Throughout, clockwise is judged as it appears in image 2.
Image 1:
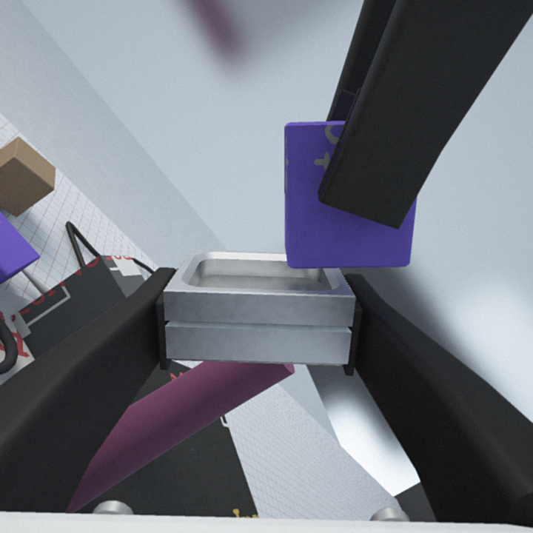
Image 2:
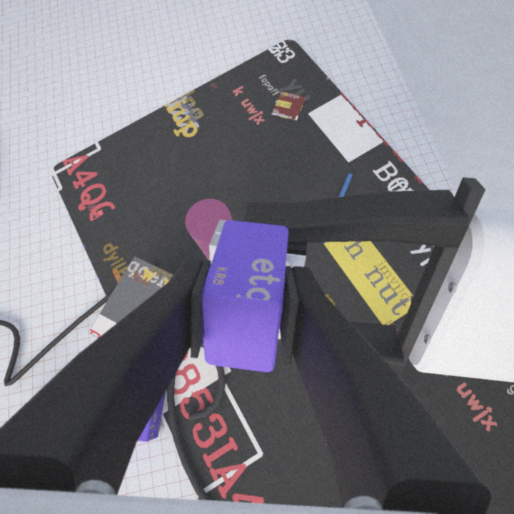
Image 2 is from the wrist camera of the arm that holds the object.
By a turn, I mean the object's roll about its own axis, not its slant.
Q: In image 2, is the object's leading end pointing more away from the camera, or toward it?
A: away
